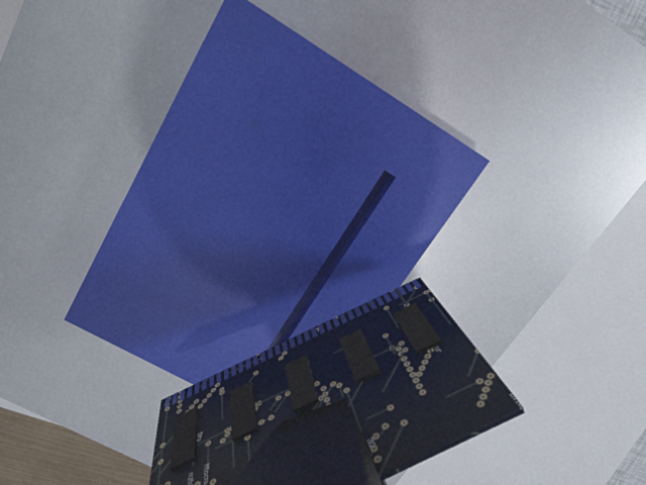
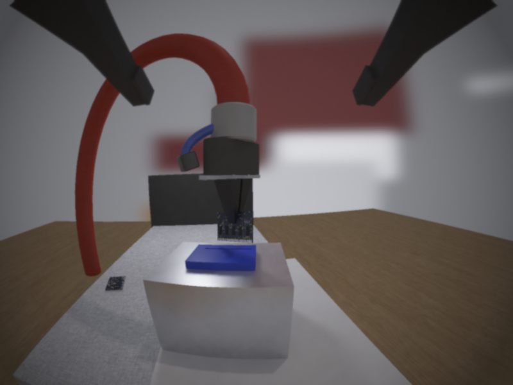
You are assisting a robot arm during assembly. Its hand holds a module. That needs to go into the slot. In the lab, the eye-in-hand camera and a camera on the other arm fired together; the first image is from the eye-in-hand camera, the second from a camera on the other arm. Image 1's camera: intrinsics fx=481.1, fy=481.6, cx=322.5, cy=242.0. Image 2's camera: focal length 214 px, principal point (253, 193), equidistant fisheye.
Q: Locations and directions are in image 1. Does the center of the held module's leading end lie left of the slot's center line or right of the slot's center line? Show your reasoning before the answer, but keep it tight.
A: Leading end at (291, 340), slot at (314, 289)
Gap along the axis ≈ 12.0 mm
Pushed straight in, it lands at (294, 318)
Its miss has a component of 17.8 px left
Scale that way ≈ 3.67 px/mm
Offset = 17.8 / 3.67 = 4.9 mm
Answer: Left

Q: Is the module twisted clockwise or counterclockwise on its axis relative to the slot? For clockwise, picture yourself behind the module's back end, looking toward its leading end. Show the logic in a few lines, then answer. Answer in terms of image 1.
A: Across its leading end, its midline runs from (168, 399) to (415, 281)
Matched to the slot, that would run from (227, 437) to (366, 228)
So it's rolled about 35° clockwise
Answer: Clockwise

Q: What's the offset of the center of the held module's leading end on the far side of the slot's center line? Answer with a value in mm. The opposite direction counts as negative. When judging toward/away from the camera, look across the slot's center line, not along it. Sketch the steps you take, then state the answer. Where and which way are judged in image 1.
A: Image 1: leading end at (291, 340), slot at (314, 289)
Image 2: leading end at (234, 241), slot at (227, 248)
Let g be the gap along the axis, d the offset away from image 1's camera, and s the offset to the right in image 1
s ≈ -4.9 mm
In image 1 it looks 12.8 mm out along the axis: 0.4 g + 0.92 d + 0.04 s = 12.8
In image 2 it looks 10.7 mm out along the axis: 0.94 g + 0.11 d + 0.32 s = 10.7
Solving: g = 12.0 mm, d = 8.9 mm
Answer: +8.9

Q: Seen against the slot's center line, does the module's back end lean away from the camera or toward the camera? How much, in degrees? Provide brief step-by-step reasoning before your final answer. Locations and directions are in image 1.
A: Leading end at (291, 340)
20 mm back along its center line: (305, 395)
If it were straight, that would be at (286, 387)
The difference has a component of 8.6 px away from the camera
At about 4.03 px/mm, that's 8.6 / 4.03 = 2.1 mm
Its back end leans asin(2.1 / 20) = 6° that way, so its leading end points toward the camera
Answer: Away, 6 degrees

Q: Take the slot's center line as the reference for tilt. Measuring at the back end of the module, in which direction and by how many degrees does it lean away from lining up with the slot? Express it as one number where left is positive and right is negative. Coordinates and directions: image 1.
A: -11°
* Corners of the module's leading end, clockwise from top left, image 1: (166, 396), (414, 279), (416, 283), (169, 401)
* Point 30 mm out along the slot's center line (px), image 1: (312, 346)
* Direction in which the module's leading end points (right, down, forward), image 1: [-0.20, -0.41, 0.89]
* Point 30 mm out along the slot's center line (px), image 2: (227, 230)
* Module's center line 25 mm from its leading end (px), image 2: (234, 225)
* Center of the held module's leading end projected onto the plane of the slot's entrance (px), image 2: (234, 249)

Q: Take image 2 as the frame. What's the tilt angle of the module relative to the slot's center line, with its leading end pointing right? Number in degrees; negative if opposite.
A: -2

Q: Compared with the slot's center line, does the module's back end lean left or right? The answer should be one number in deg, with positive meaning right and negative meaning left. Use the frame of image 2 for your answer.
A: +2
